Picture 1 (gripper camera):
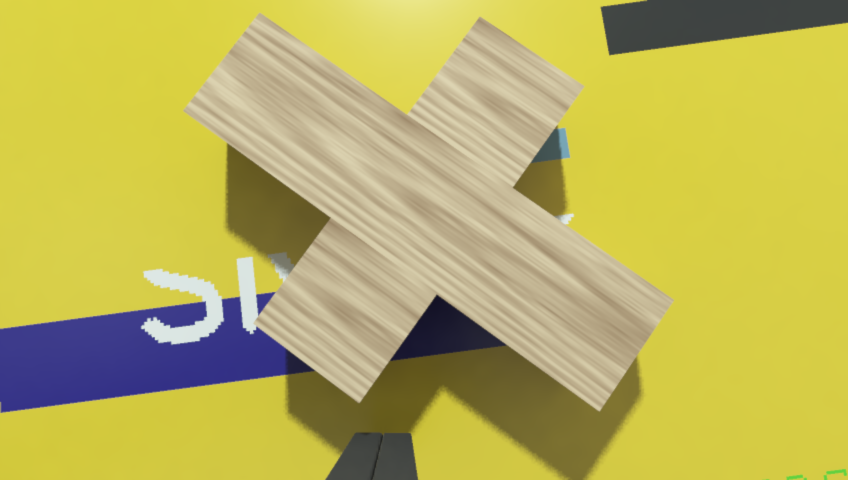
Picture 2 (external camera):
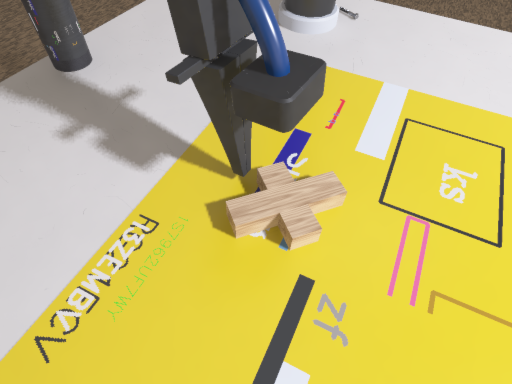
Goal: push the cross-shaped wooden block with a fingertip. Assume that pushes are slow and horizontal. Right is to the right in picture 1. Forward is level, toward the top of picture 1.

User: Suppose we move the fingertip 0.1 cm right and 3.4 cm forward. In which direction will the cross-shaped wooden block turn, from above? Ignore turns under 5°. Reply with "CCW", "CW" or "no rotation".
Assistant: CW

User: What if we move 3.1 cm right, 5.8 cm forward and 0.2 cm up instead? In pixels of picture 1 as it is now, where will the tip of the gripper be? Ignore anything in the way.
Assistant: (528, 183)
